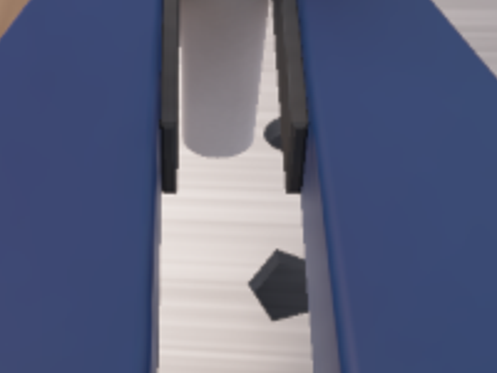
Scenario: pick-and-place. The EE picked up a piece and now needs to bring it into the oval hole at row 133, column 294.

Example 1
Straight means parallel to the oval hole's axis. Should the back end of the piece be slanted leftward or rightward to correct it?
It should be slanted leftward.
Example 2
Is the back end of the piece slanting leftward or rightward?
It slants rightward.
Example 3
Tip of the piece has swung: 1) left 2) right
1
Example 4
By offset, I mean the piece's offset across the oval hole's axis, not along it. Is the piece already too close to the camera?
Yes
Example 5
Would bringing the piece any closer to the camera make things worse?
Yes
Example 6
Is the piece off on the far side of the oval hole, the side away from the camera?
No
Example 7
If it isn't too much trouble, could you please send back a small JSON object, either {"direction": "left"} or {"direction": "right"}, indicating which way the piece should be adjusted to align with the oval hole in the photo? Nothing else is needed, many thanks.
{"direction": "right"}
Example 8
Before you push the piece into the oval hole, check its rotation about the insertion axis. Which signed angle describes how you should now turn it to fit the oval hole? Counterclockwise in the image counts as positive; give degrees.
-5°
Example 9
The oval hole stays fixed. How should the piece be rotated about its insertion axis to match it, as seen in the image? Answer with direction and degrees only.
clockwise 5 degrees
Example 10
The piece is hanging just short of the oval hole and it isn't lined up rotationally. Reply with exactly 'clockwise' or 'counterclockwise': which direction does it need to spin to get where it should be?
clockwise
